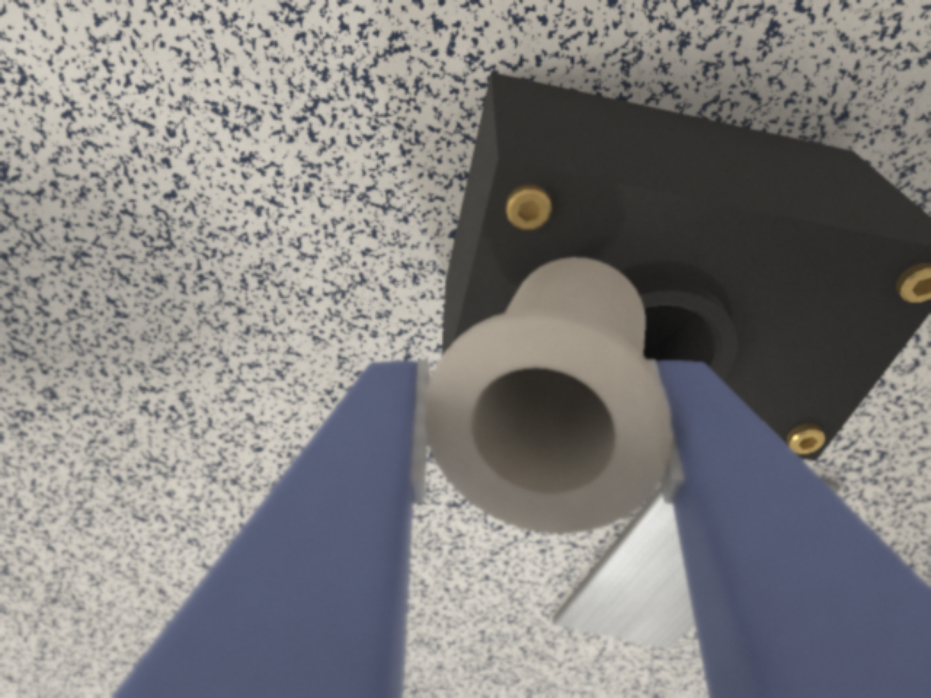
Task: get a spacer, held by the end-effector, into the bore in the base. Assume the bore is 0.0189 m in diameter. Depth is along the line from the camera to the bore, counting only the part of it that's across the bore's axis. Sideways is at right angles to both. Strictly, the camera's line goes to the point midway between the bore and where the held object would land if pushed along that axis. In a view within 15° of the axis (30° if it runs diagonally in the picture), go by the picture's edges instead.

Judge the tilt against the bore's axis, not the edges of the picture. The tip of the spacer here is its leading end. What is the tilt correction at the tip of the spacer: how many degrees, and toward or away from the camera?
17° toward the camera
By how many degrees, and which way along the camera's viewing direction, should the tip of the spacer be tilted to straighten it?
17° toward the camera
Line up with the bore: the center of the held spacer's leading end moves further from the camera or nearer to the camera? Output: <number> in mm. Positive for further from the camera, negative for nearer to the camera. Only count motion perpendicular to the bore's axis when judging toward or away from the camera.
14.4
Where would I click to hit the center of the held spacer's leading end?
(576, 322)
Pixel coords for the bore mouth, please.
(654, 358)
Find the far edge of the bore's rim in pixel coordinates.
(665, 400)
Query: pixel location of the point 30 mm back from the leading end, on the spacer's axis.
(541, 432)
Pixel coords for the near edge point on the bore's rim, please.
(643, 311)
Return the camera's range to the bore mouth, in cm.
10.8 cm
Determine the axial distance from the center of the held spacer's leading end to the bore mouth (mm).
4.6 mm
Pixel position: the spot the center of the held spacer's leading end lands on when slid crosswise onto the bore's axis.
(661, 377)
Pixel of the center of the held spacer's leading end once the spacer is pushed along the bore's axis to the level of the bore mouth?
(572, 303)
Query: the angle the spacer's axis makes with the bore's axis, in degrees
20 degrees
